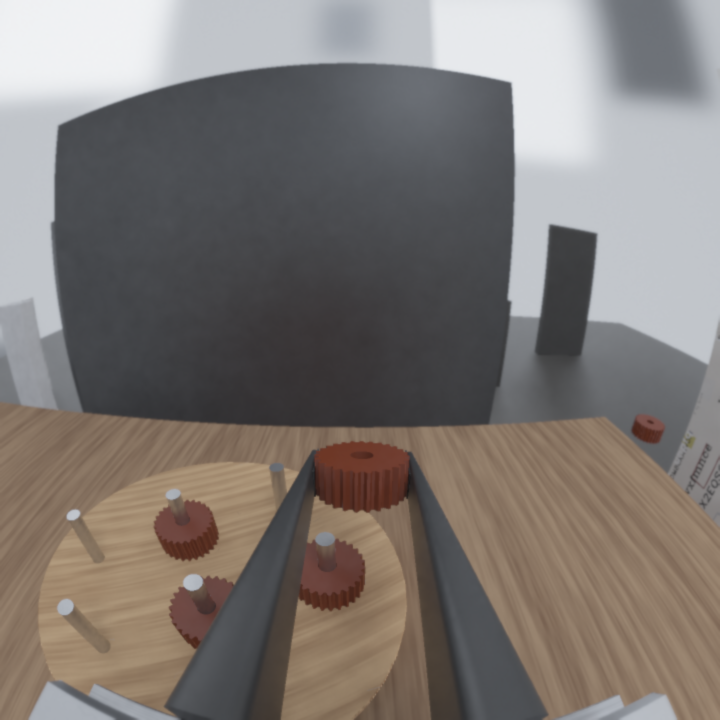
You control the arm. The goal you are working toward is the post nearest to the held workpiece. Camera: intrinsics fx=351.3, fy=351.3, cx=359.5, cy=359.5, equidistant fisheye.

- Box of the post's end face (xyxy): [315, 532, 334, 546]
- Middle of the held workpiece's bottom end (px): [361, 491]
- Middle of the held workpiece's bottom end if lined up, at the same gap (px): [321, 494]

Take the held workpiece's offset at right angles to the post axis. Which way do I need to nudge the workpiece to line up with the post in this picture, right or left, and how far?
Left, 16 mm

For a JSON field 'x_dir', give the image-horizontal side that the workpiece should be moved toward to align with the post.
left
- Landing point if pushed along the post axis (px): [360, 536]
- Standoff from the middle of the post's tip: 29 mm

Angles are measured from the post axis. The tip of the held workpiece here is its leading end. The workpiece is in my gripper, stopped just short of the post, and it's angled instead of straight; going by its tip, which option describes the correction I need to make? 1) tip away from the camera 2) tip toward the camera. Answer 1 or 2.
1

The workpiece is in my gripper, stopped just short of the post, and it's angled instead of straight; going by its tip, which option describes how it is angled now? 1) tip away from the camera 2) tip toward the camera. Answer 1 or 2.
2
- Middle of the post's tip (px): [325, 539]
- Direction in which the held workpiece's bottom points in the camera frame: [-0.02, 1.00, 0.08]
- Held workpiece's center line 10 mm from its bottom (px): [361, 469]
